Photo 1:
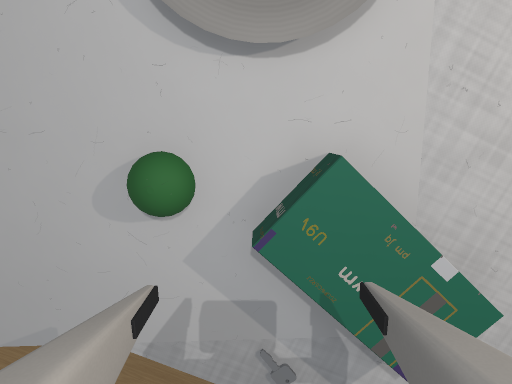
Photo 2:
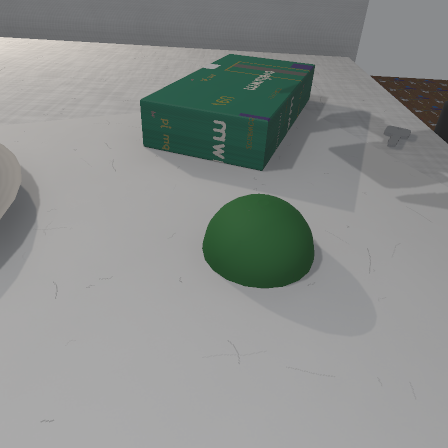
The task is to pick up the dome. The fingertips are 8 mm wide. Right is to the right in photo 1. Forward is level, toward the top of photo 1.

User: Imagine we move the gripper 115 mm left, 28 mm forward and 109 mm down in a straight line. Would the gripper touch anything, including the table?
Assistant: Yes.
